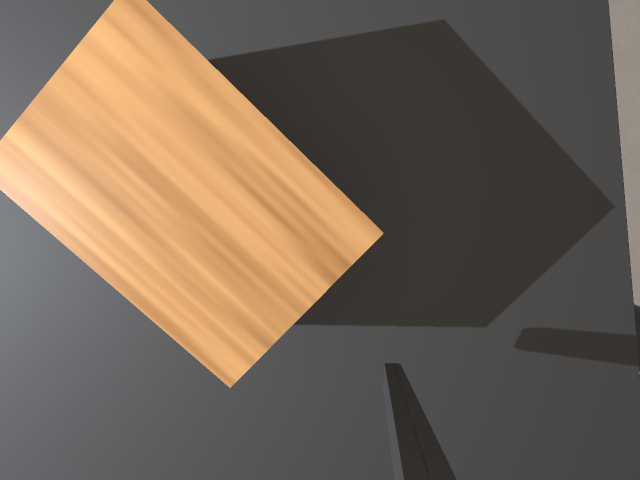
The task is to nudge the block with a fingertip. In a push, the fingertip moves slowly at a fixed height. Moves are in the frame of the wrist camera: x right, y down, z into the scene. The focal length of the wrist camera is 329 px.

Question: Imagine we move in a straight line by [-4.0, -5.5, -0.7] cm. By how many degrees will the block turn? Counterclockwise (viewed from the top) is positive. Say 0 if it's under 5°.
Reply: 16

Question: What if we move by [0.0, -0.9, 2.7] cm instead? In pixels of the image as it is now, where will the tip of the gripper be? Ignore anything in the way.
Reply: [376, 325]

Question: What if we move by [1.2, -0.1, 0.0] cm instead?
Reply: [427, 370]
